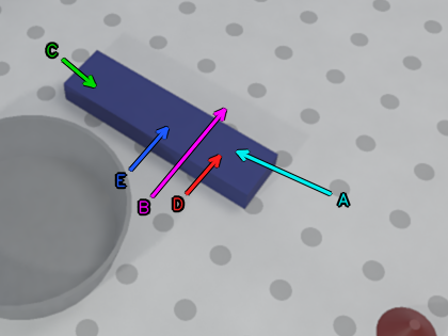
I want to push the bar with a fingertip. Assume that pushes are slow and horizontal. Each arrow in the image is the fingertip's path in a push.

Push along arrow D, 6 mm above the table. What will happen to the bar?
It slides, and turns counterclockwise by about 20° (seen from above).
